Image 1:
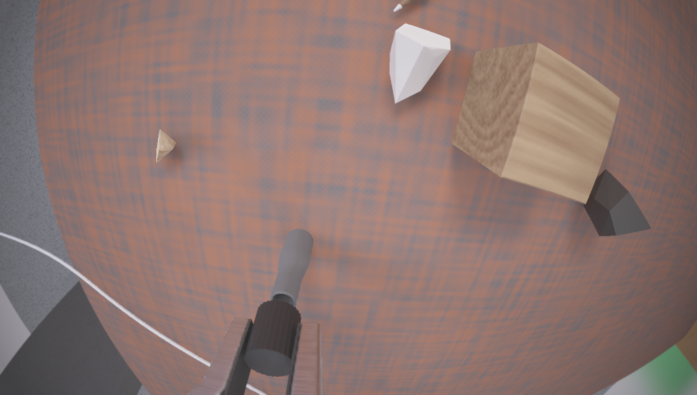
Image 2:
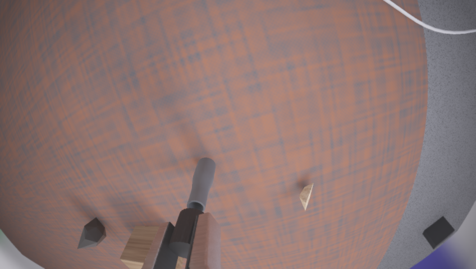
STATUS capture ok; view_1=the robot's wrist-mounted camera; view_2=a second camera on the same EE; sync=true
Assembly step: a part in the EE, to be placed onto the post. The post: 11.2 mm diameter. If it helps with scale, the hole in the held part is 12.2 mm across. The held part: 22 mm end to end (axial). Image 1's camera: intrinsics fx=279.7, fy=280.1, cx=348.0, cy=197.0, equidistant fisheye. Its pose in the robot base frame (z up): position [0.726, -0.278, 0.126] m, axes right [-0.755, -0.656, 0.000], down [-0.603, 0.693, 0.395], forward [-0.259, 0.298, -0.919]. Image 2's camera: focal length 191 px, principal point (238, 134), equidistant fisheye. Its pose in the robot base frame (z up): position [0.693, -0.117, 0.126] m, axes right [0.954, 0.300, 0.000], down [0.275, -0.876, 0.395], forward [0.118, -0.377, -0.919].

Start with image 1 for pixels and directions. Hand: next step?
It's lined up and straight, so push it straight on.
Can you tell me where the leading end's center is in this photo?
(279, 315)
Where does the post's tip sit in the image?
(283, 301)
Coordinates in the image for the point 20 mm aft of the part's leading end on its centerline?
(270, 358)
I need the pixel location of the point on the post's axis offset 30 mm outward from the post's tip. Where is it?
(267, 363)
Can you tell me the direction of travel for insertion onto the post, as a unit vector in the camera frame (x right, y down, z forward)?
[0.00, -0.40, 0.92]
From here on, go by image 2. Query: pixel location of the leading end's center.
(193, 218)
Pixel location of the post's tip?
(195, 207)
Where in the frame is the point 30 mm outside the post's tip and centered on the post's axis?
(186, 249)
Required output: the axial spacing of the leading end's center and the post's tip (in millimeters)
8.1 mm
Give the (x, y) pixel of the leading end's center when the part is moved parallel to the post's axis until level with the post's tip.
(196, 208)
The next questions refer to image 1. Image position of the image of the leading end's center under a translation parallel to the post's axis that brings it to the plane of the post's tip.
(282, 301)
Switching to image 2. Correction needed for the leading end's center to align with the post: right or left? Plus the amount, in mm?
left, 0.3 mm
